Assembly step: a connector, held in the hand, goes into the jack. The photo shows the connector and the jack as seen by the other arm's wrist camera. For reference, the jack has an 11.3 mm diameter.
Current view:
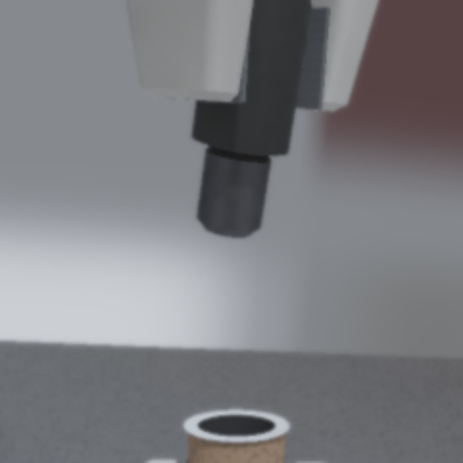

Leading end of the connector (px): (227,231)
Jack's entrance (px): (236,425)
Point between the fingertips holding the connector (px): (246,104)
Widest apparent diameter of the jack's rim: 79 px
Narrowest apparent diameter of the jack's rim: 23 px
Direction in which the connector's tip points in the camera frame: [-0.17, 0.89, 0.42]
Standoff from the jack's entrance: 23 mm
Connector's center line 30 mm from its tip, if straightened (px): (227,34)
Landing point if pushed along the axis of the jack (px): (227,371)
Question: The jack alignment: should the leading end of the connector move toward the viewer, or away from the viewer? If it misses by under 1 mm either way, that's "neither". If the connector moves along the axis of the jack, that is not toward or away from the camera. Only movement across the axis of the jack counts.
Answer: Toward
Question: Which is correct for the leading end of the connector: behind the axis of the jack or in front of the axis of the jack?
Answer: Behind
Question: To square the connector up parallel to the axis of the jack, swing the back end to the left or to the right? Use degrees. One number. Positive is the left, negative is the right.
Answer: 8.2
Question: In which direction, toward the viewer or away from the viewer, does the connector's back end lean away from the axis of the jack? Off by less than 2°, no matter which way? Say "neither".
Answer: Toward
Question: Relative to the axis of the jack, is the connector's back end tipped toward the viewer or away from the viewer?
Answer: Toward
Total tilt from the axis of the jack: 10.4°
